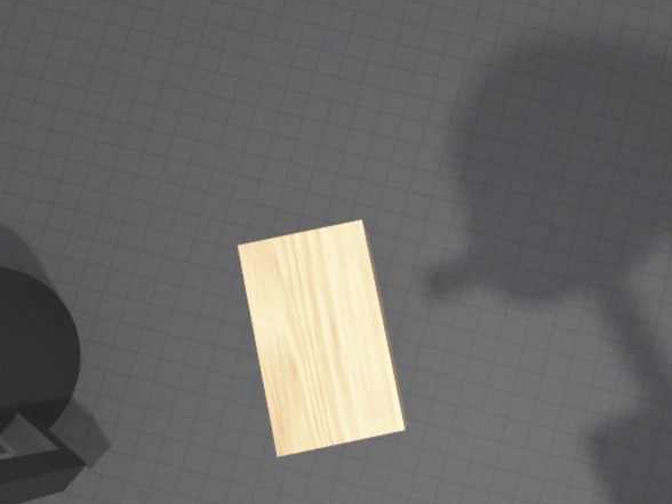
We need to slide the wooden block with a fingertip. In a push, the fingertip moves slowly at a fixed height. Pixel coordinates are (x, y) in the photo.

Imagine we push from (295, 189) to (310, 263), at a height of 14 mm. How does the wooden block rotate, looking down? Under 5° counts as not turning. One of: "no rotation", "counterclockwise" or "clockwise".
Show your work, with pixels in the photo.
In the photo, it goes mostly down.
The center of mass is at (326, 339).
The push's line passes through the center of mass.
Pushing down, through the center of mass, slides it with almost no turn.
Answer: no rotation
